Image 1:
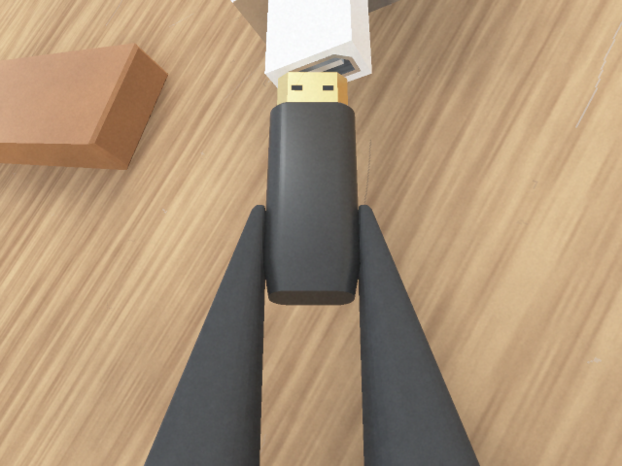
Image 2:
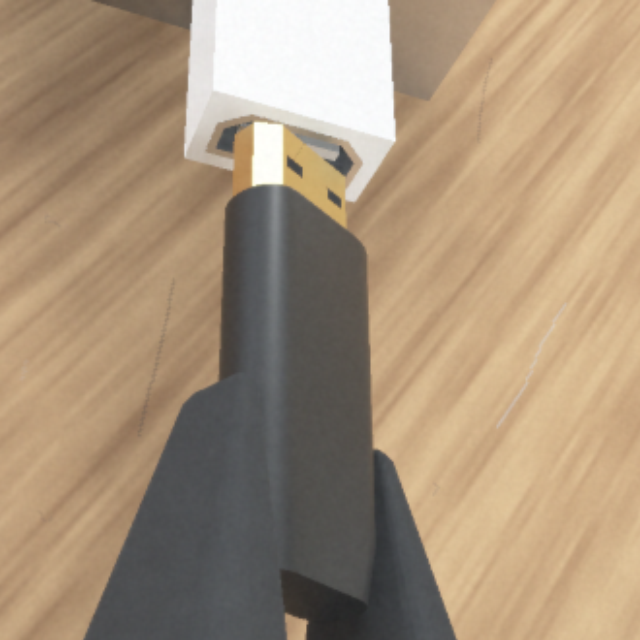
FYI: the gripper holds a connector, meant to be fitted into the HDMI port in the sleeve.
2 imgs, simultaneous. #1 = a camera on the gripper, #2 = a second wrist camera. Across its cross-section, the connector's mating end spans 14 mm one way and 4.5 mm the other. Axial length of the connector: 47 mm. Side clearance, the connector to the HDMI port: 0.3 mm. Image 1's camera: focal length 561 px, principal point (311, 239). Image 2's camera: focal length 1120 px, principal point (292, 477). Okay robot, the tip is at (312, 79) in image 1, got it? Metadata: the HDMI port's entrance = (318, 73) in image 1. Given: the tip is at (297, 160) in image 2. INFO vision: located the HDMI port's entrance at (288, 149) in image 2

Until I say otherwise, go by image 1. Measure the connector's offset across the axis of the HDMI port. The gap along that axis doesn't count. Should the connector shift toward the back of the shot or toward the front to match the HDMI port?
Toward the back
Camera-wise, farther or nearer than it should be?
Nearer
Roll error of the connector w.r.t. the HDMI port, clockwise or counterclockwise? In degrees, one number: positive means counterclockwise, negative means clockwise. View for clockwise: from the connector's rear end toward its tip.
-28
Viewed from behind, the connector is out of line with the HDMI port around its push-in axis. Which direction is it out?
Clockwise
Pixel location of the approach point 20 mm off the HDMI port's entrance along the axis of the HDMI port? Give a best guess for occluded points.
(318, 152)
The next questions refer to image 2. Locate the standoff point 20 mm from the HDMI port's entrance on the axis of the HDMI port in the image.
(288, 306)
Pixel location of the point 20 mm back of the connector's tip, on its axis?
(297, 323)
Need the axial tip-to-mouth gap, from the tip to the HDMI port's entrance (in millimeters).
3.6
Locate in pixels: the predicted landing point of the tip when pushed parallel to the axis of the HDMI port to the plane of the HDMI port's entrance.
(297, 133)
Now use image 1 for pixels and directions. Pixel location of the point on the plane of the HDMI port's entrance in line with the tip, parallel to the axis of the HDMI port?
(312, 65)
